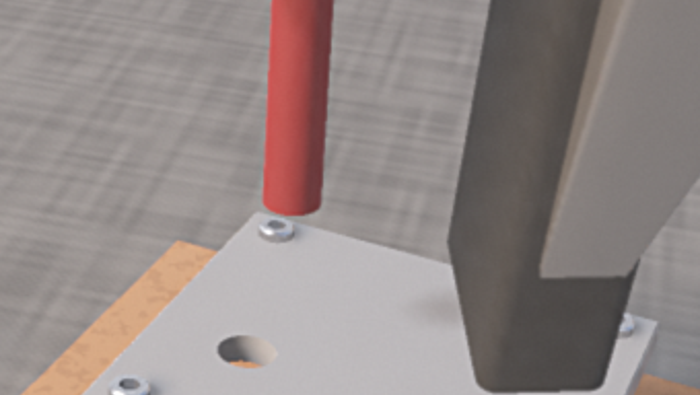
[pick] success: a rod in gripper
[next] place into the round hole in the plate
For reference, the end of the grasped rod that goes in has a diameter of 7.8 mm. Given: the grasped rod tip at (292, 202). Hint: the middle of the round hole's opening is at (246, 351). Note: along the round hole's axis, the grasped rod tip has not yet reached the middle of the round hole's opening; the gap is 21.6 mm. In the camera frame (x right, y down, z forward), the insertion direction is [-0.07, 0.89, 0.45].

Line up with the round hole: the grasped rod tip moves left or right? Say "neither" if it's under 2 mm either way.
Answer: Left
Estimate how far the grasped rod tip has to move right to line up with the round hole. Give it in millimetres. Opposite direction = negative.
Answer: -4
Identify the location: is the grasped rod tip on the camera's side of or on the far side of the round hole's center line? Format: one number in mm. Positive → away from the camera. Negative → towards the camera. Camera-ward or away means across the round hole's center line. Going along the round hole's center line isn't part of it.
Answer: 3
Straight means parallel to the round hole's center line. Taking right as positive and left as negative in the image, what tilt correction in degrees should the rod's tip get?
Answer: -2.5°
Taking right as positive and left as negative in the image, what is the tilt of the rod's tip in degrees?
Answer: 2.5°
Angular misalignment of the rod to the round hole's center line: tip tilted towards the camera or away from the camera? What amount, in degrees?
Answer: Away, 0.5°
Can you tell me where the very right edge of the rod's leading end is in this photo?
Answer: (321, 203)
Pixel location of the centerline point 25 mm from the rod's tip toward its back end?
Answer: (301, 25)
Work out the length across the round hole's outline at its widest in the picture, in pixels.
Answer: 60 px
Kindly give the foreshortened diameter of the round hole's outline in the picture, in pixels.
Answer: 32 px
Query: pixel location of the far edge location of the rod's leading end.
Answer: (293, 188)
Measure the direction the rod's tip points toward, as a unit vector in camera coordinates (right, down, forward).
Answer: [-0.03, 0.89, 0.46]
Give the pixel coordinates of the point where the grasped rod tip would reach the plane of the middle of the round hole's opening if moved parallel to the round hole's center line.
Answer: (277, 341)
